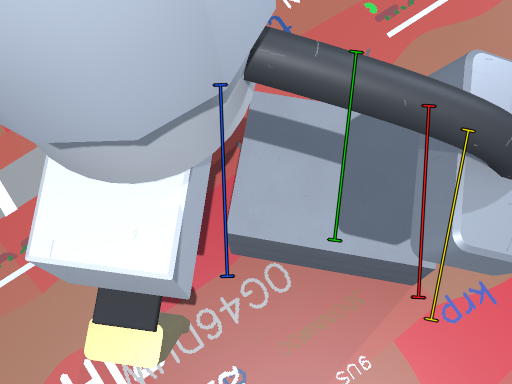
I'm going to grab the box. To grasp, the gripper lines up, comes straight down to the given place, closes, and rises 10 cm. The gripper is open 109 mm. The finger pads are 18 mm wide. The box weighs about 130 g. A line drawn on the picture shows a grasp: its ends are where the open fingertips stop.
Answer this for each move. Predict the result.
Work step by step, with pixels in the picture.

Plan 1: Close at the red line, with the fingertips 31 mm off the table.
Open fingertips: [418, 297] and [428, 105]
Way in: clear.
The fingers overlap it by 34 mm from their tips.
Width at the pads: 77 mm
Once gripped, the pads press on it head-on.
Weight: about 130 g
Center of mass: [336, 192], 50 mm horizontally from the middle of where it's gripped
The pads can hold that.
Answer: It's held firmly, and lifts cleanly.
